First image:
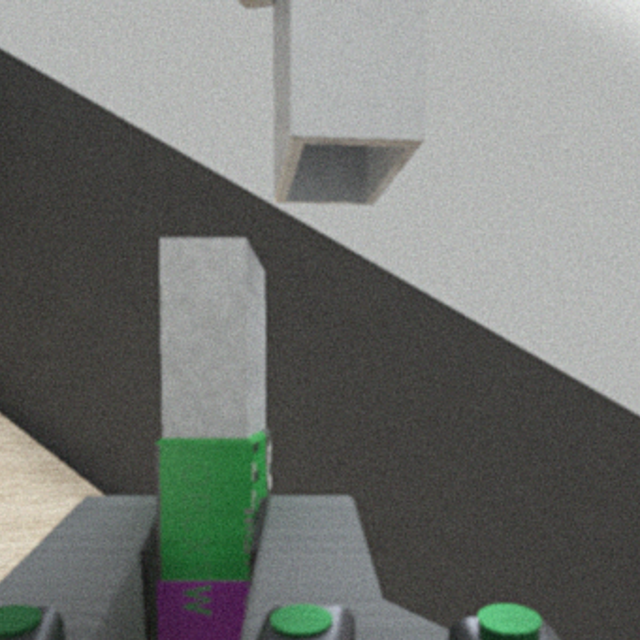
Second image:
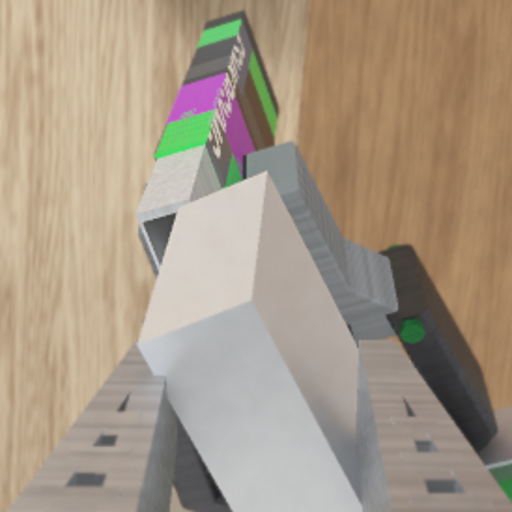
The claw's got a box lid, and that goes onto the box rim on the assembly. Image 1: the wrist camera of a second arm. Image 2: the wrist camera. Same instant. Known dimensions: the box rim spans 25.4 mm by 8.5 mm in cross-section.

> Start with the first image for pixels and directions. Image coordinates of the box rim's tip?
(218, 257)
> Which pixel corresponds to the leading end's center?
(339, 177)
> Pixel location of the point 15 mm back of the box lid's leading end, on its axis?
(339, 41)
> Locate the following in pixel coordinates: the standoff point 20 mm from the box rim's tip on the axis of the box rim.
(217, 75)
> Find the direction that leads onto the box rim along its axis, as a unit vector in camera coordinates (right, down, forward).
[0.00, 1.00, 0.07]
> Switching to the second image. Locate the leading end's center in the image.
(271, 279)
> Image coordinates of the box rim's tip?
(191, 280)
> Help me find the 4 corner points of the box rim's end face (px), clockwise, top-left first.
(135, 214), (189, 198), (246, 344), (194, 358)
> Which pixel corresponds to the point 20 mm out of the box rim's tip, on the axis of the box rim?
(172, 362)
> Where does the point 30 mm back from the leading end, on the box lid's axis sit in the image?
(257, 428)
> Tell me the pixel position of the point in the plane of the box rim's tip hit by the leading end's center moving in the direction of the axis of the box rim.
(274, 246)
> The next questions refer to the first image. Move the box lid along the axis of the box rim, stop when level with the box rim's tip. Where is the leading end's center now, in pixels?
(339, 259)
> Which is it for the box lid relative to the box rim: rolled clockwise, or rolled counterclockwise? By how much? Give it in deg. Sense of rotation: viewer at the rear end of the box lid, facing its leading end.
counterclockwise, 6.7°
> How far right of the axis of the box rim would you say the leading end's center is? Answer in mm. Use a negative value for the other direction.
+13.7
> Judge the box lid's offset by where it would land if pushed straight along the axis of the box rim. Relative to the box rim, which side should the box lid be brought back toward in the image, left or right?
Left
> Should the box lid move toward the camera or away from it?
toward
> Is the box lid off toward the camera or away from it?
away
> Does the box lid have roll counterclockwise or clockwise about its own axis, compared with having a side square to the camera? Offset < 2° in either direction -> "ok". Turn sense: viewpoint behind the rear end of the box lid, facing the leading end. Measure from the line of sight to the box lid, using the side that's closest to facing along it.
counterclockwise
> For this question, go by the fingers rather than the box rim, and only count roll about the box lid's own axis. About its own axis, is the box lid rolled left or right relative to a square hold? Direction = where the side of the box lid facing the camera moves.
right
